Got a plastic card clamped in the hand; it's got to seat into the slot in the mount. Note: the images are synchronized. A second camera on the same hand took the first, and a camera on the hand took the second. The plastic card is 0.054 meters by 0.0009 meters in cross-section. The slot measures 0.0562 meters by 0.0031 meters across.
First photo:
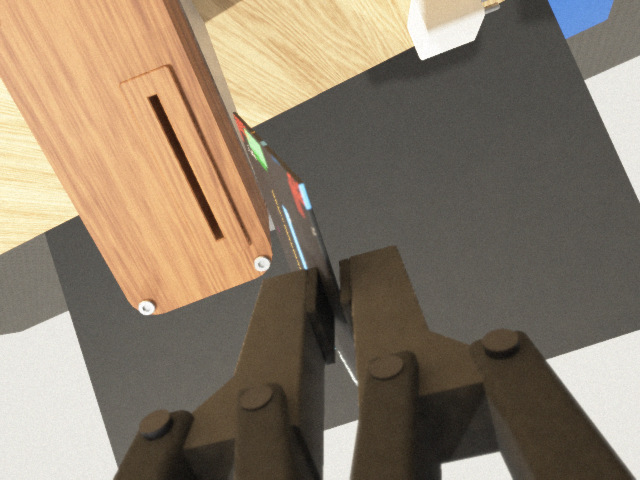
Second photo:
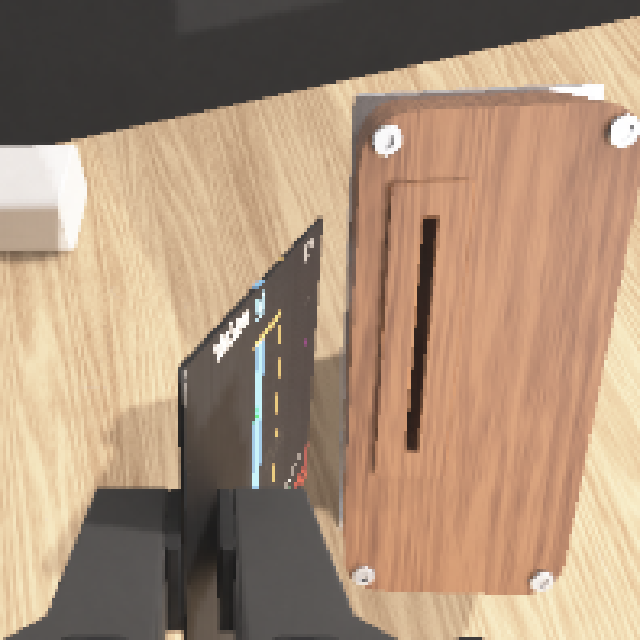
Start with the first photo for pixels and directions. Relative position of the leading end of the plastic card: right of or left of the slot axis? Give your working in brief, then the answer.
Tip at (264, 195), slot at (188, 171)
Gap along the axis ≈ 33.0 mm
Pushed straight in, it lands at (261, 165)
Its miss has a component of 72.7 px right
Scale that way ≈ 2.87 px/mm
Offset = 72.7 / 2.87 = 25.3 mm
Answer: right
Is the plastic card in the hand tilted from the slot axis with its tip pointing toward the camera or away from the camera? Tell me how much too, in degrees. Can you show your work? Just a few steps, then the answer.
Tip at (264, 195)
50 mm back along its center line: (301, 251)
If it were straight, that would be at (271, 265)
The difference has a component of 15.6 px toward the camera
At about 3.94 px/mm, that's 15.6 / 3.94 = 4.0 mm
Its rear end leans asin(4.0 / 50) = 5° that way, so its tip points away from the camera
Answer: away, 5°
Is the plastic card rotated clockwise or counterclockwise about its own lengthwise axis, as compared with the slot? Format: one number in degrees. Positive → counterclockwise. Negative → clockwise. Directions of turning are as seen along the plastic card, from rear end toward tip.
-3
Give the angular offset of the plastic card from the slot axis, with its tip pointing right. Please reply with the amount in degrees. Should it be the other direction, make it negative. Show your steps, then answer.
Tip at (264, 195)
50 mm back along its center line: (301, 251)
If it were straight, that would be at (271, 265)
The difference has a component of 28.4 px right
At about 4.29 px/mm, that's 28.4 / 4.29 = 6.6 mm
Its rear end leans asin(6.6 / 50) = 8° that way, so its tip points left
Answer: -8
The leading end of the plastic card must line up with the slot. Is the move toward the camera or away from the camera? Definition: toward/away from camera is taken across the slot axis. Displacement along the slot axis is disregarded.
away
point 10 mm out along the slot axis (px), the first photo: (185, 179)
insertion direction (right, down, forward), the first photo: [-0.11, -0.39, 0.91]
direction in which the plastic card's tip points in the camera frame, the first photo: [-0.25, -0.32, 0.91]
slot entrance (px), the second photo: (420, 343)
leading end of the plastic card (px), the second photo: (312, 356)
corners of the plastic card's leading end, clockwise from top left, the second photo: (318, 223), (323, 224), (306, 469), (302, 469)
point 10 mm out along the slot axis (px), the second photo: (423, 356)
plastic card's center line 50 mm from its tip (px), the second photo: (254, 458)
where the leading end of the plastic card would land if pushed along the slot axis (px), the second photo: (315, 312)
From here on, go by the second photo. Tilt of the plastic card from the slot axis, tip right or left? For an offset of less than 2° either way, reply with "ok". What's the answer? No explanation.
right
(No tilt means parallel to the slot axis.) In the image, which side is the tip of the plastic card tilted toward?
Right
